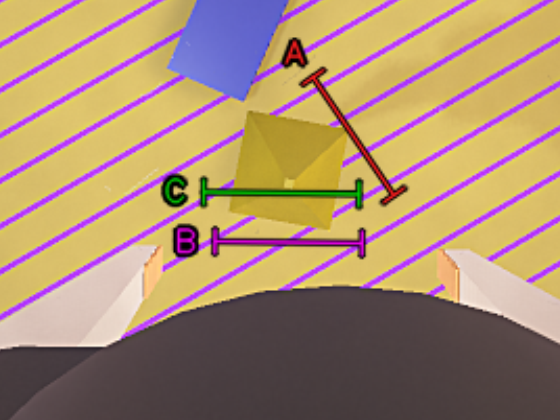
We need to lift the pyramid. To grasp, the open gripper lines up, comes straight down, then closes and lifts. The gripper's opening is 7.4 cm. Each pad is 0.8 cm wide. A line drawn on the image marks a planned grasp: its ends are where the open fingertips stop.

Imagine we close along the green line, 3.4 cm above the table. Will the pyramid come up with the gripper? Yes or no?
No
